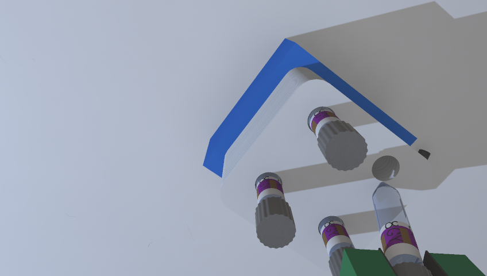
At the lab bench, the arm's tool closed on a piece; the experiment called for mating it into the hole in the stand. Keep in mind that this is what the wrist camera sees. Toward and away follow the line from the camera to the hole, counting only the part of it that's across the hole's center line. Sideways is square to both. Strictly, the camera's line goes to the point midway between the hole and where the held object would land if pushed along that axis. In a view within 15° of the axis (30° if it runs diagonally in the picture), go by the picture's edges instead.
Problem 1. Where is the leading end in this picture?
[382, 184]

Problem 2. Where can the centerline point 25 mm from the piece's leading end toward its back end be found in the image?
[391, 217]

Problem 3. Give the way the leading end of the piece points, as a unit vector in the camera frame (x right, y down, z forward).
[0.19, -0.42, 0.89]

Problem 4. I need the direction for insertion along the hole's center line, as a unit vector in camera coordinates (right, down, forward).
[0.00, -0.31, 0.95]

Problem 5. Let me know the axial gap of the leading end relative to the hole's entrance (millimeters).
0.5

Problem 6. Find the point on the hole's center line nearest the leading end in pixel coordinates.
[386, 168]

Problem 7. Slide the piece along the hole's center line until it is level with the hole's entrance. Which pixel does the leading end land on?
[382, 184]

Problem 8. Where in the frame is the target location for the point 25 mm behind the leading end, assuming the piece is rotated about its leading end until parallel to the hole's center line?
[405, 211]

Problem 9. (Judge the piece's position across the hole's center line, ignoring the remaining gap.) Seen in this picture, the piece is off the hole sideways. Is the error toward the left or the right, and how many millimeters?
Toward the left, 6.0 mm

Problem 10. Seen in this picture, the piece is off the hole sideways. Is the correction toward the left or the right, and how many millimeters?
Toward the right, 6.0 mm

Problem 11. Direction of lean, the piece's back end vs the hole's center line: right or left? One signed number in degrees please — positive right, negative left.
-13

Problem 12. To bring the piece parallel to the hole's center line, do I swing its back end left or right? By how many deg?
13 degrees right

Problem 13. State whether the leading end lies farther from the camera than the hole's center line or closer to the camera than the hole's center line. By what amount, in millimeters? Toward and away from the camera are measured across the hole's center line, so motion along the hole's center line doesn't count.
5.2 mm farther
